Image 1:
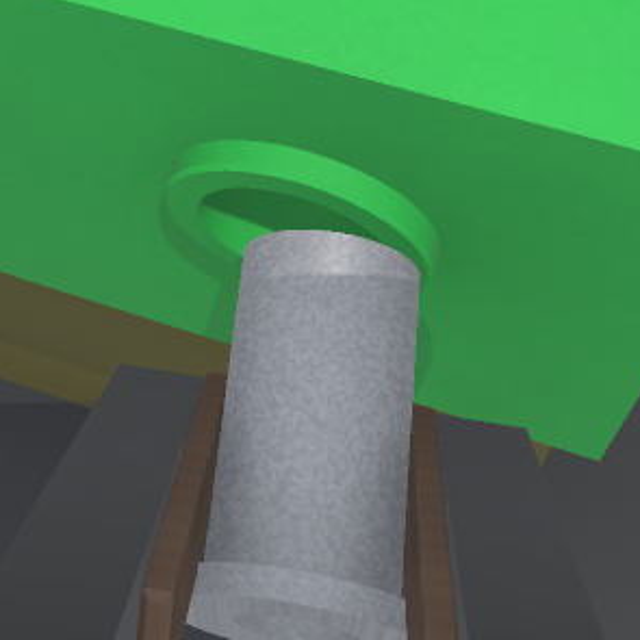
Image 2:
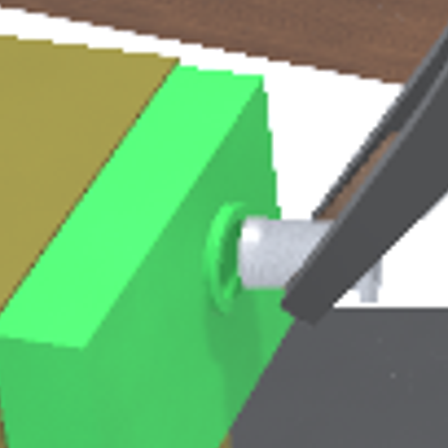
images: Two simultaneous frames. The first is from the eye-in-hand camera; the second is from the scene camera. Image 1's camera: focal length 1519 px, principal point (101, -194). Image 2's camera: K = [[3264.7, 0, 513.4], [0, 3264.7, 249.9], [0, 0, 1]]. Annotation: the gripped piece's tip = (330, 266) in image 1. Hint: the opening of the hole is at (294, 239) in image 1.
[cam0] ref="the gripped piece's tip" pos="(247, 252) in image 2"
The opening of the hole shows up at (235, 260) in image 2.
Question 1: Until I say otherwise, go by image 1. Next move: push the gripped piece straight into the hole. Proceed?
No. Tilt the gripped piece's rear end 9 degrees left, pivoting on its tip. Shift the gripped piece 3.4 mm left. Then push it straight in.
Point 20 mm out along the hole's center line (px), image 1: (225, 485)
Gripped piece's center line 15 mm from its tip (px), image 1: (312, 458)
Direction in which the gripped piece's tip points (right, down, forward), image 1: [0.18, -0.79, 0.59]
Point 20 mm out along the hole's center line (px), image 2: (327, 272)
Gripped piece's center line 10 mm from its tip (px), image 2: (295, 254)
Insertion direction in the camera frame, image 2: [-0.95, -0.13, 0.27]
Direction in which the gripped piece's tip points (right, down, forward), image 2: [-0.99, -0.05, 0.14]
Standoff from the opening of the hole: 1.2 mm
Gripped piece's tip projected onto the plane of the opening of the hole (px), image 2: (241, 251)
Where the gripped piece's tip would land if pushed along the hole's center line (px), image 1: (334, 252)
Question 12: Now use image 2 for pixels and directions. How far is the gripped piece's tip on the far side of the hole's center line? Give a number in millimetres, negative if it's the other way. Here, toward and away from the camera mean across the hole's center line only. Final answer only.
2.8
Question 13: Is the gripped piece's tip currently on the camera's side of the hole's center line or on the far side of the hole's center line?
Far side
